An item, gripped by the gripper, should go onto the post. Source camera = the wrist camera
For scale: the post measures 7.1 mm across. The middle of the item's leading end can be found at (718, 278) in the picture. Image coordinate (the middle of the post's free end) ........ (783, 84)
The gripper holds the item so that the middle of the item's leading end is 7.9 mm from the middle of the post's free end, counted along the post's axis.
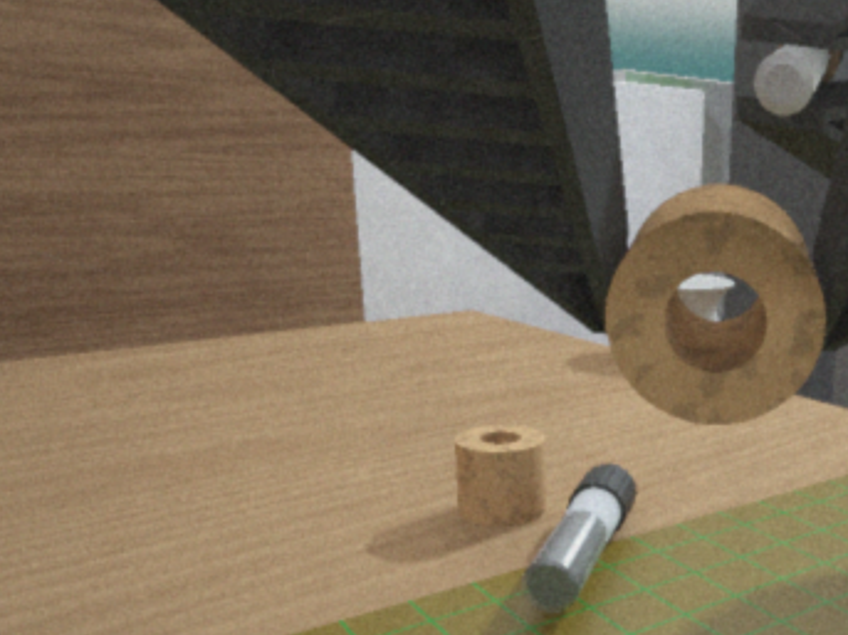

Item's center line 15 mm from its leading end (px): (716, 310)
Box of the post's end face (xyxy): [764, 63, 802, 105]
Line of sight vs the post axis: 7°
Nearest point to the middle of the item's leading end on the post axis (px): (777, 91)
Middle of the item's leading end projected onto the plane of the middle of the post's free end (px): (727, 262)
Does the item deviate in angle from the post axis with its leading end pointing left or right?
Left
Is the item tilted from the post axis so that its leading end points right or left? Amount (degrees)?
7° left
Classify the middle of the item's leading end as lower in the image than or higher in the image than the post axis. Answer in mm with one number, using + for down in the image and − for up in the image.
21.5
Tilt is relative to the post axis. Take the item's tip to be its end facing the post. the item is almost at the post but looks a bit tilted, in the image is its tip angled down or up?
its tip is angled down.
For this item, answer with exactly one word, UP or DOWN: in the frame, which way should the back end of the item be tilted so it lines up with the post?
DOWN
